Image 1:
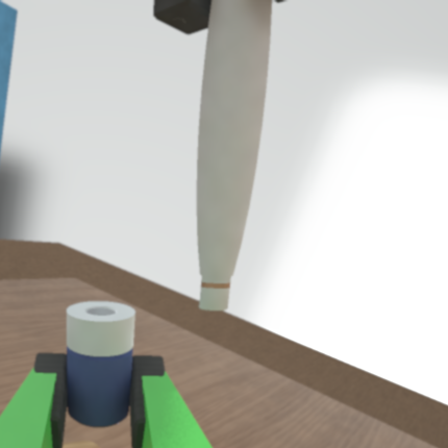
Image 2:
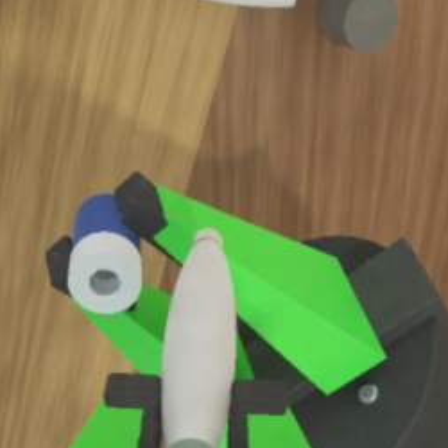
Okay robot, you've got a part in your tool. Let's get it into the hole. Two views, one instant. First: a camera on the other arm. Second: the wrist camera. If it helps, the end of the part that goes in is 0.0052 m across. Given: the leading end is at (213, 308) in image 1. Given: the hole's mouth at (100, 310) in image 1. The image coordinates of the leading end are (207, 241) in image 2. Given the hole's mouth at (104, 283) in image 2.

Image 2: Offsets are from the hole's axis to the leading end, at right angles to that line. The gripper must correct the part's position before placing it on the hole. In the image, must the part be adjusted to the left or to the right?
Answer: To the left
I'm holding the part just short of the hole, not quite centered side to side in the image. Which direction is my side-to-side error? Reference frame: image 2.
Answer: Rightward.
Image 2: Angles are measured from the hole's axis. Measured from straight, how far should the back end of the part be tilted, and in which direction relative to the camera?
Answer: 6.0°, away from the camera
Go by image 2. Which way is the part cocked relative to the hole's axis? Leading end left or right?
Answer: right
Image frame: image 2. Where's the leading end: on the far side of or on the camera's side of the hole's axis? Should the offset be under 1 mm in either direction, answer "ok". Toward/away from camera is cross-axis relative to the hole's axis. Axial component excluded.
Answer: camera's side
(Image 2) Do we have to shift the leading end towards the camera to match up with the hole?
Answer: no
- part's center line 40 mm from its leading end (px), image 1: (236, 57)
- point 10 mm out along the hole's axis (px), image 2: (103, 314)
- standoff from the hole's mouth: 2.5 mm
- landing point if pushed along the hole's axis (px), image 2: (206, 234)
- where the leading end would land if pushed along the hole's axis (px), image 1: (211, 321)
